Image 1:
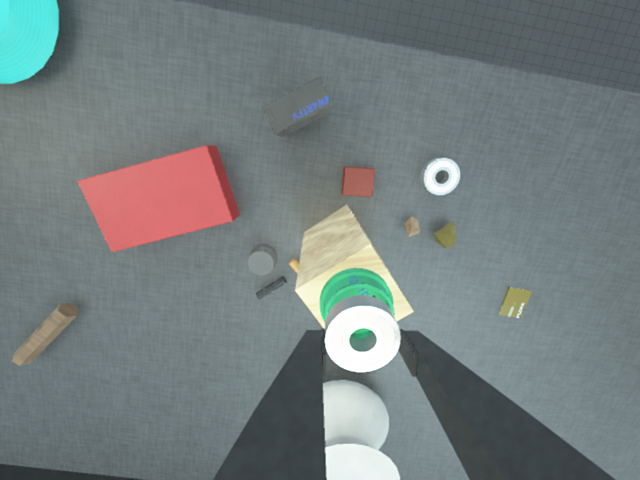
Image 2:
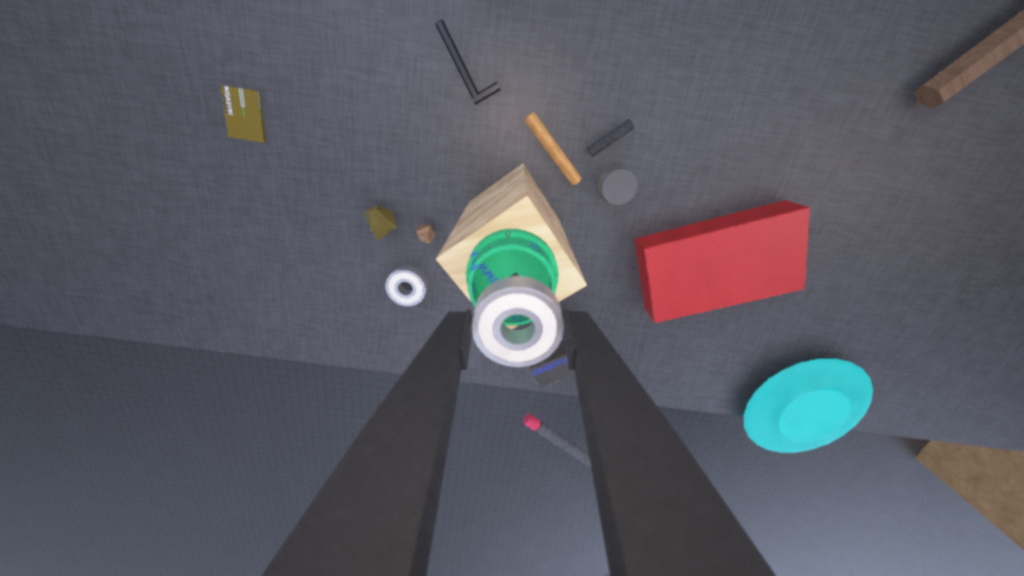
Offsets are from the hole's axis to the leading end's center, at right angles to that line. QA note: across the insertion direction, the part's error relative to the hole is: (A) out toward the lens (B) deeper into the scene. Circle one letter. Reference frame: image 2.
B
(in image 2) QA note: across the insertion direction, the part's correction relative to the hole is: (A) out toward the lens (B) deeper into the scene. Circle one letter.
A
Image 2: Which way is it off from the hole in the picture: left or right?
Right
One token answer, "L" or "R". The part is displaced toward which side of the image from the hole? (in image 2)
R
